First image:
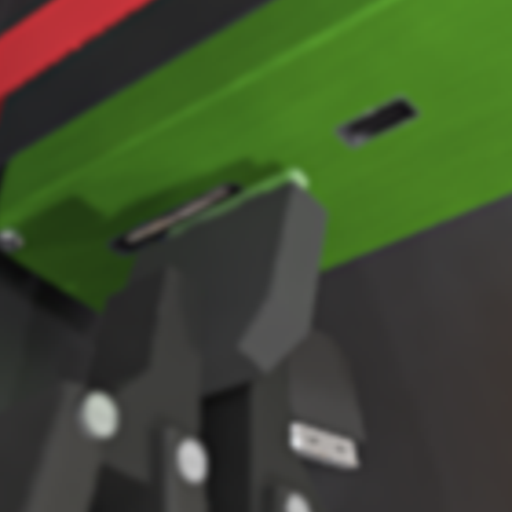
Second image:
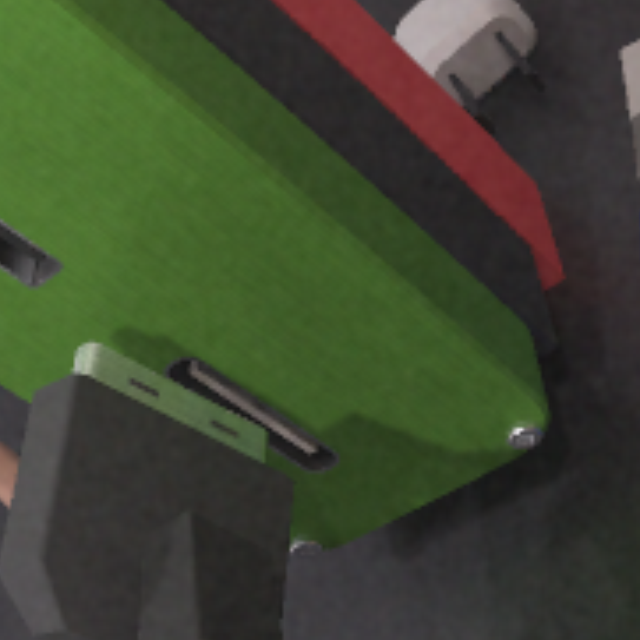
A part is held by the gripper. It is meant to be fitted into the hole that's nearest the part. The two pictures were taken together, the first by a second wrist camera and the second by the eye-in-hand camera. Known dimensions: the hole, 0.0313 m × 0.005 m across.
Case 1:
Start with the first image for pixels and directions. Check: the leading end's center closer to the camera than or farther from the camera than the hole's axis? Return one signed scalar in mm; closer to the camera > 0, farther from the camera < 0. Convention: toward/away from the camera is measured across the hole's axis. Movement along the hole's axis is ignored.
10.0
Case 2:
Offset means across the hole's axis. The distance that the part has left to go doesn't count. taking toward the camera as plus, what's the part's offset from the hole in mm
+10.0 mm
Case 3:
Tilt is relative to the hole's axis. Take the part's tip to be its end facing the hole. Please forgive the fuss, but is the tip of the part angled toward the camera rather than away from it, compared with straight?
No
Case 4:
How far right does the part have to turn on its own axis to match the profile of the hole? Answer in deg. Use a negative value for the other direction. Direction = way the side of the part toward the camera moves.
3.1
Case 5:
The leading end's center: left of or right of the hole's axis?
right
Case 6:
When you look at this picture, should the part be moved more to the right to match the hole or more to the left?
left
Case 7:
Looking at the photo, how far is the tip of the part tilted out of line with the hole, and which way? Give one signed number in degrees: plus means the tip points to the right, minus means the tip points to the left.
11.4°
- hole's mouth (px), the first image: (175, 220)
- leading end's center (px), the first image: (234, 206)
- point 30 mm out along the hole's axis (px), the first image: (165, 372)
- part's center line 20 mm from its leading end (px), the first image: (210, 296)
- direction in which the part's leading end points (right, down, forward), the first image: [0.24, -0.55, 0.80]
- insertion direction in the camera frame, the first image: [0.05, -0.66, 0.75]
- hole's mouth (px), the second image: (256, 418)
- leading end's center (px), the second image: (176, 392)
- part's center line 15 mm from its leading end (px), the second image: (161, 500)
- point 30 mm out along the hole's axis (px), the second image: (259, 610)
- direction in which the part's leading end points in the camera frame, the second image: [0.14, -0.79, 0.59]
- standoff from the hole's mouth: 4.0 mm
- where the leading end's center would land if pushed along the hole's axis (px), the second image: (177, 369)
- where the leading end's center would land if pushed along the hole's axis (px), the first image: (235, 189)
